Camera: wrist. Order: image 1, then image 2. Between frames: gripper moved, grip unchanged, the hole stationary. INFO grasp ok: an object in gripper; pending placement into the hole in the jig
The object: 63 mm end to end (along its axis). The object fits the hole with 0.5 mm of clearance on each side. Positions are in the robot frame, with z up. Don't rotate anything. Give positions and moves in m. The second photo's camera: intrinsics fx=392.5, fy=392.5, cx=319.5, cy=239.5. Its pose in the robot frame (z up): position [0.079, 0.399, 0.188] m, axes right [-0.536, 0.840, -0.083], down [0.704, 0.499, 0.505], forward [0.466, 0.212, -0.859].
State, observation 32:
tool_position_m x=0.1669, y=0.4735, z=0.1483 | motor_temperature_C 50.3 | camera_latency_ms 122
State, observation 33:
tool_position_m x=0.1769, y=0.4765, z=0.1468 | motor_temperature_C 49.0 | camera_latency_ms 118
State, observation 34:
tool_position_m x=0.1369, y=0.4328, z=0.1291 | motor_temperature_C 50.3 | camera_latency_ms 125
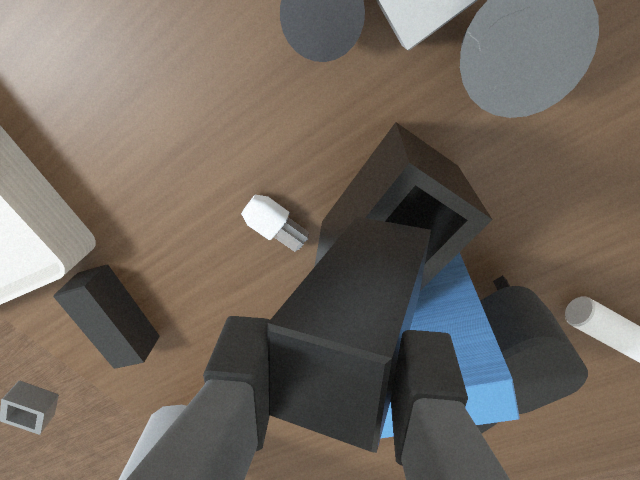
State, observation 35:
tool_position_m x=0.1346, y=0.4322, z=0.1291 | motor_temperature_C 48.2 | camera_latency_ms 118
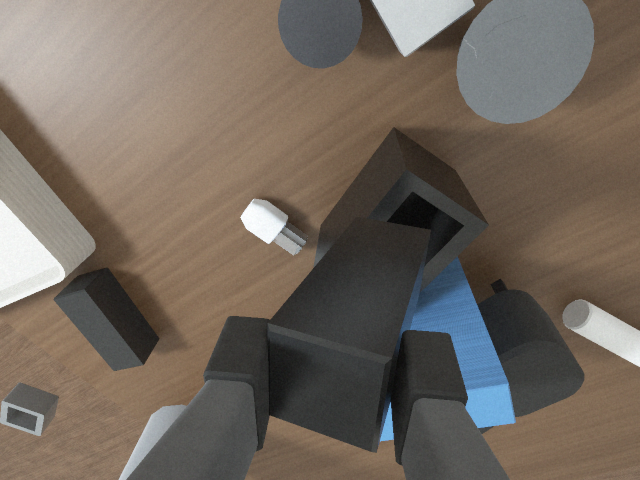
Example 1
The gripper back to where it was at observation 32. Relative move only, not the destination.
x=0.0323, y=0.0413, z=0.0192

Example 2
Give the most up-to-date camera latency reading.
118 ms

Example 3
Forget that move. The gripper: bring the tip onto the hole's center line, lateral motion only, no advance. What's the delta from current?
x=-0.0037, y=0.0123, z=0.0000

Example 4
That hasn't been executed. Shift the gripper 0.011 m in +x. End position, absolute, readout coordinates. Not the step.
x=0.1456, y=0.4322, z=0.1291
